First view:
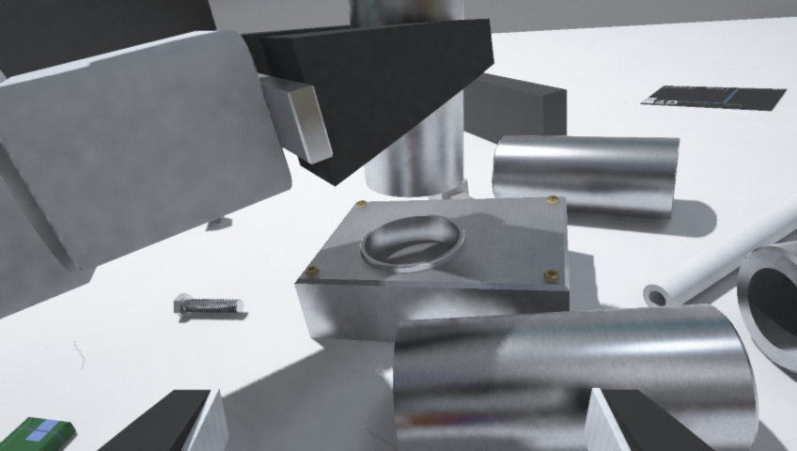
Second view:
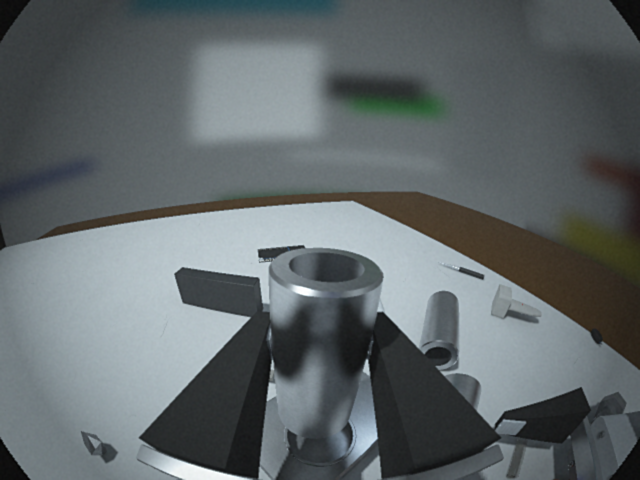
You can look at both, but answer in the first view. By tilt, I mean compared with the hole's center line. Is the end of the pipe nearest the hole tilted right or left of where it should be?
left
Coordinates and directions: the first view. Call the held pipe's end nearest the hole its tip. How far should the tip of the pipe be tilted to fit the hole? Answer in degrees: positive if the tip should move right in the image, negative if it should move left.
+5°
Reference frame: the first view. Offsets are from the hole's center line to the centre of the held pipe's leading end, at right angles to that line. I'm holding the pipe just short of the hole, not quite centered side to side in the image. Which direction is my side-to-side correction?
Leftward.
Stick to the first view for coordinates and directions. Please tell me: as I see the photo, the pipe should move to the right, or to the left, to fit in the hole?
To the left
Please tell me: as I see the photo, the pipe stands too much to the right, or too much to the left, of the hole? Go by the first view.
Too much to the right
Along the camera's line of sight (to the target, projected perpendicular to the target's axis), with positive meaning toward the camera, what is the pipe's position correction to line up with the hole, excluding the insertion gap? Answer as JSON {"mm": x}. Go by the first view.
{"mm": 6.4}
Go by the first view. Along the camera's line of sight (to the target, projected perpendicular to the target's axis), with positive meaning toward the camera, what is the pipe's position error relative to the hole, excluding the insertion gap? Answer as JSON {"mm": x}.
{"mm": -6.4}
